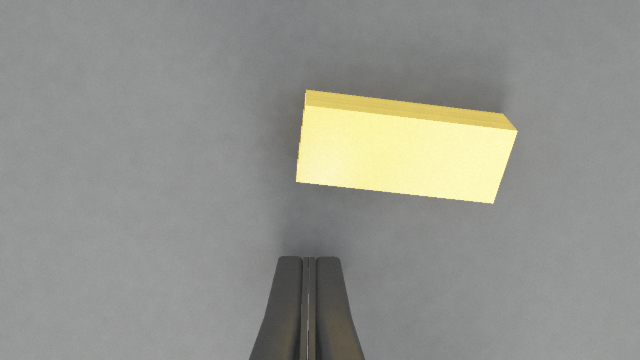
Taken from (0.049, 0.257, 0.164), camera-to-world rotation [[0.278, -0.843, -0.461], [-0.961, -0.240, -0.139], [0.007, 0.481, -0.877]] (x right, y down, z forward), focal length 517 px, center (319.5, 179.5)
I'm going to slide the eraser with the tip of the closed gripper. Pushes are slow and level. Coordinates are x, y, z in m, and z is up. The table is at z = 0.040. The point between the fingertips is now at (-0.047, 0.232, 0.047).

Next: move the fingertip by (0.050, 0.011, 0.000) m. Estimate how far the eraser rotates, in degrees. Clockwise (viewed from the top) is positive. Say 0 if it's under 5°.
44
